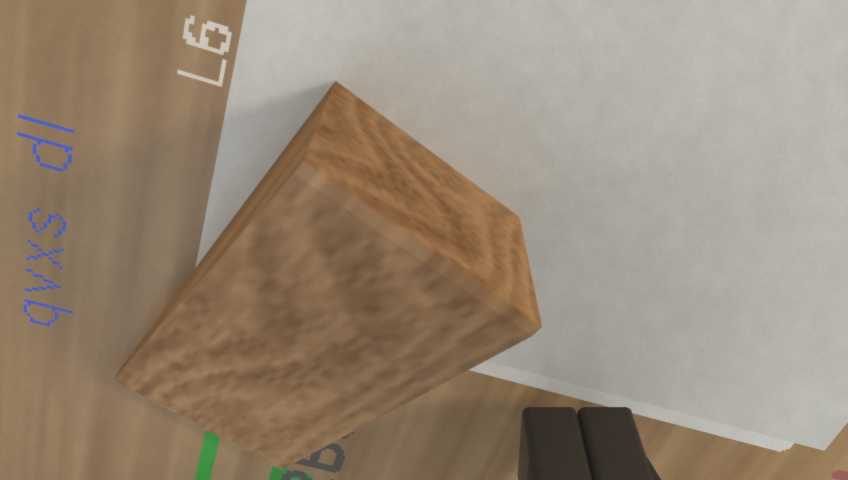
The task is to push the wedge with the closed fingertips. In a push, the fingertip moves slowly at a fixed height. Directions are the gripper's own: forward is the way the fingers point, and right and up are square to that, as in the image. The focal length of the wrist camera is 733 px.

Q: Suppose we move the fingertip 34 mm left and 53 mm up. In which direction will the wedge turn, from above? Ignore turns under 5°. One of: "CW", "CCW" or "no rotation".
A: CCW

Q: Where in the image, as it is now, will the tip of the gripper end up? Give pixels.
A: (386, 198)

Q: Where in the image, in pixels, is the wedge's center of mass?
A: (330, 295)

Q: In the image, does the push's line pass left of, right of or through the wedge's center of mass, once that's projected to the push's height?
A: Right of it
